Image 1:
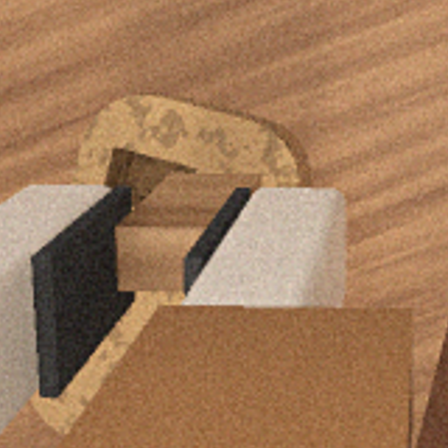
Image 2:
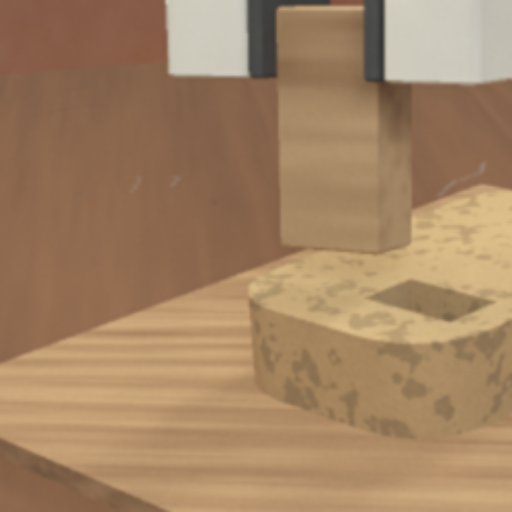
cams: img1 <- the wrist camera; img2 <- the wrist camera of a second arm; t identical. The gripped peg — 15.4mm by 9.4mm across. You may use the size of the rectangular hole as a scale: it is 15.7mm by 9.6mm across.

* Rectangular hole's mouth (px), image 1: [148, 183]
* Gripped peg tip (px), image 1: [217, 199]
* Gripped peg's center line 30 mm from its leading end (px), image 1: [173, 256]
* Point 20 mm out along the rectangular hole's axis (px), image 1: [107, 195]
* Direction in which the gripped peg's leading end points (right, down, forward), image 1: [0.01, -0.19, 0.98]
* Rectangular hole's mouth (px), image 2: [429, 299]
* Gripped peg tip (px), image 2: [346, 246]
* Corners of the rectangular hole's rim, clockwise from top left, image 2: [363, 298], [410, 278], [497, 301], [450, 322]
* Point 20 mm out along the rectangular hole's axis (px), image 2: [425, 154]
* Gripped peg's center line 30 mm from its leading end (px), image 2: [344, 21]
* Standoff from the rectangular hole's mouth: 5.3 mm
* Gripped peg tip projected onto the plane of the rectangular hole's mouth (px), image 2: [348, 282]
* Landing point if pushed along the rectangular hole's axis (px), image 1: [225, 195]
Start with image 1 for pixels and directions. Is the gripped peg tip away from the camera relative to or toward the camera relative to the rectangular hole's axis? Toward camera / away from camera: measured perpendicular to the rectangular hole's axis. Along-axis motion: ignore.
Toward
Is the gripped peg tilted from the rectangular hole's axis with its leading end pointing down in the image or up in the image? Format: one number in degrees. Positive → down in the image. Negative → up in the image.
-10
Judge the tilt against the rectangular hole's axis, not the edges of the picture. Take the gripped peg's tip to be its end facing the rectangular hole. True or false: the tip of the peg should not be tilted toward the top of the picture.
True
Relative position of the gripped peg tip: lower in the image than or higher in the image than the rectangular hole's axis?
Lower
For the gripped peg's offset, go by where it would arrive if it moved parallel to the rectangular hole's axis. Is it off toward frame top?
No
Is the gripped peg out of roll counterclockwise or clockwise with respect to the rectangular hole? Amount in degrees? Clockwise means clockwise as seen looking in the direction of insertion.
Counterclockwise, 14°
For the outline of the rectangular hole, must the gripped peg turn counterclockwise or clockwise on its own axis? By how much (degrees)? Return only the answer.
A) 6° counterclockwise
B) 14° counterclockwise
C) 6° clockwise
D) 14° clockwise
D
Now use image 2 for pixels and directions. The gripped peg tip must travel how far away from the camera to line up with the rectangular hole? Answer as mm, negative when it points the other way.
-8.6
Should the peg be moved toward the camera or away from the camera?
toward the camera
